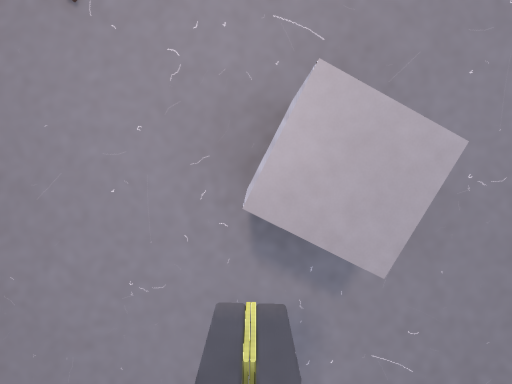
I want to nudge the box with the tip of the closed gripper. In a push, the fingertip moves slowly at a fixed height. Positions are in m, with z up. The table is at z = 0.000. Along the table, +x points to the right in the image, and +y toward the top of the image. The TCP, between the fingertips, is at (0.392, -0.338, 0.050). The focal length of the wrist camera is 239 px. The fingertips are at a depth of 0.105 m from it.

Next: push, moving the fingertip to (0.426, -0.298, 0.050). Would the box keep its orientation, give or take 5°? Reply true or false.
false

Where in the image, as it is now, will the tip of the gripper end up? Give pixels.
(332, 225)
